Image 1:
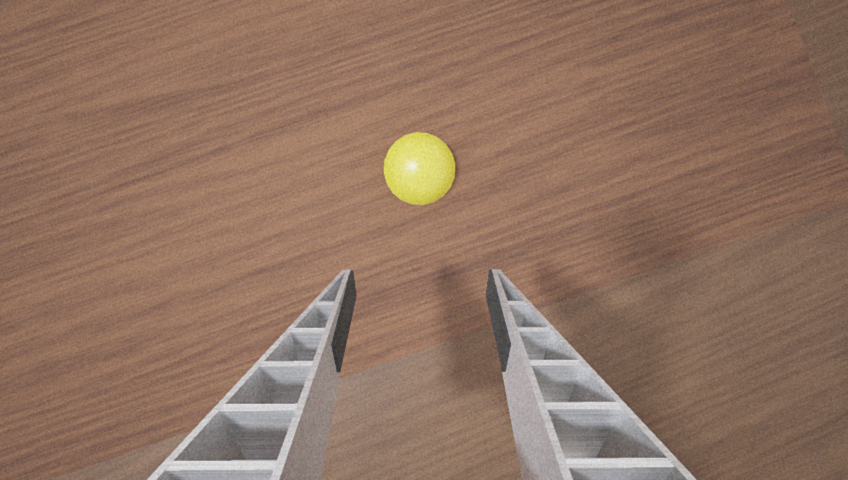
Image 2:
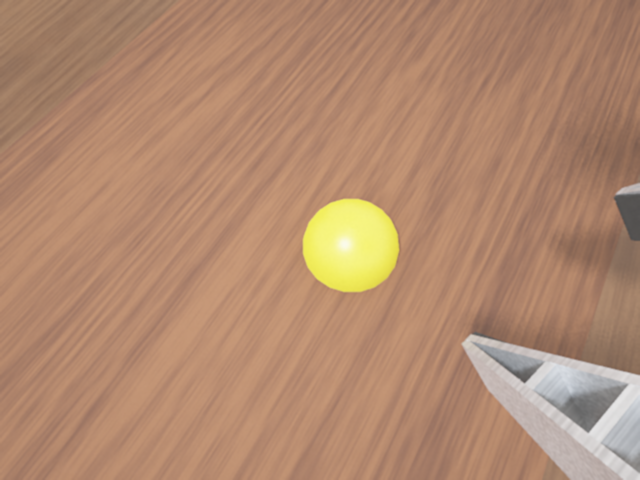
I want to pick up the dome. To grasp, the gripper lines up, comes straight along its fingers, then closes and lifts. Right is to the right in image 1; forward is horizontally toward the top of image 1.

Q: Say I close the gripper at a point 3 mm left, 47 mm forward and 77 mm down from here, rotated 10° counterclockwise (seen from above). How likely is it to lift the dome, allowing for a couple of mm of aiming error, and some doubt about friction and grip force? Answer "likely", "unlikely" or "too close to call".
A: unlikely
